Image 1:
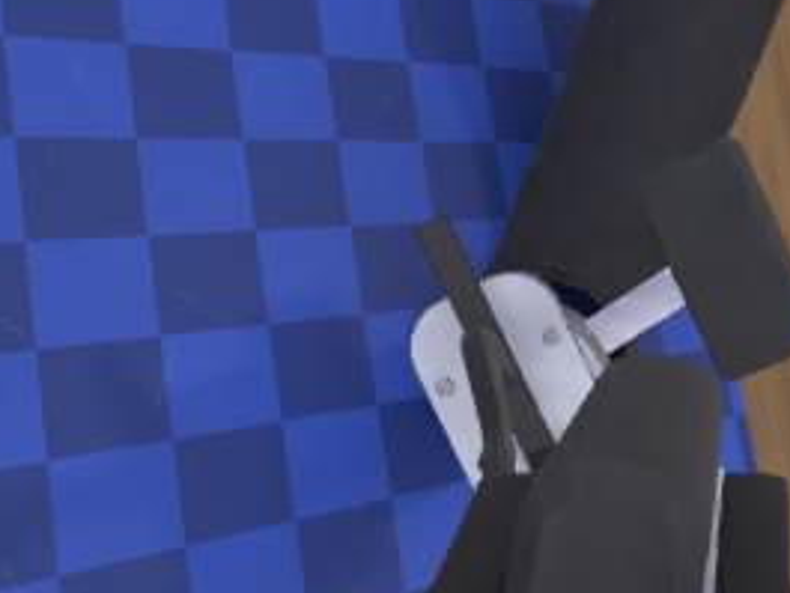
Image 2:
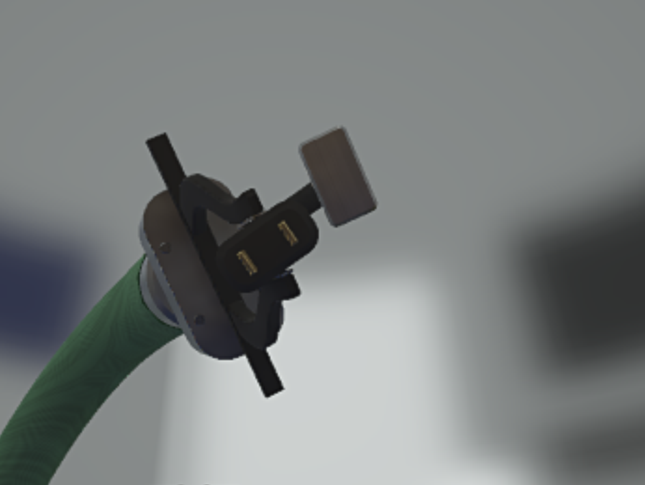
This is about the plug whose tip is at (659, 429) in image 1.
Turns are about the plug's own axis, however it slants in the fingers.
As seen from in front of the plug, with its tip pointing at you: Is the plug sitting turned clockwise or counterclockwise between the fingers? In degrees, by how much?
Counterclockwise, 11 degrees
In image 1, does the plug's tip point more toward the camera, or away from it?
Away
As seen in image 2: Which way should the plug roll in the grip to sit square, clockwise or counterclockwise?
Clockwise
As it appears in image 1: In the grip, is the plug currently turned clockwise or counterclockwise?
Clockwise
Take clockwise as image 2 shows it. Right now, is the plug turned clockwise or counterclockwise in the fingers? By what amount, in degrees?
Counterclockwise, 11 degrees
